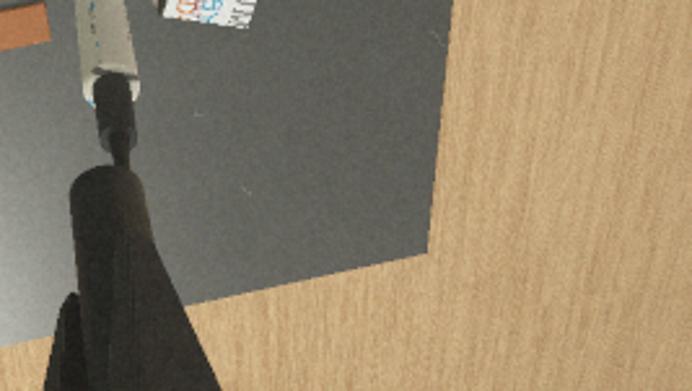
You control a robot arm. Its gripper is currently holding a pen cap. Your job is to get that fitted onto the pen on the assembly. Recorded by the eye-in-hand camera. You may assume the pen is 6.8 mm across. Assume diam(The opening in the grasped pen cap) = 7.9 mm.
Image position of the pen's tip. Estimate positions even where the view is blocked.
[124, 177]
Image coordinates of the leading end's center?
[106, 193]
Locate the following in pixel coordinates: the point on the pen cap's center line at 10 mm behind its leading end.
[113, 241]
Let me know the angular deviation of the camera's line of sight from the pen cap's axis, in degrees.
40°
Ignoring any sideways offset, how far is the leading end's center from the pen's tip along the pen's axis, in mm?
7.6 mm
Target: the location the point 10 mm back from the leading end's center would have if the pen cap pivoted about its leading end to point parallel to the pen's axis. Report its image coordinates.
[111, 239]
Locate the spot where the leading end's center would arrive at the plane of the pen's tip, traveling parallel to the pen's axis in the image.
[102, 161]
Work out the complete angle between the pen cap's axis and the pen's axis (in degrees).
3°
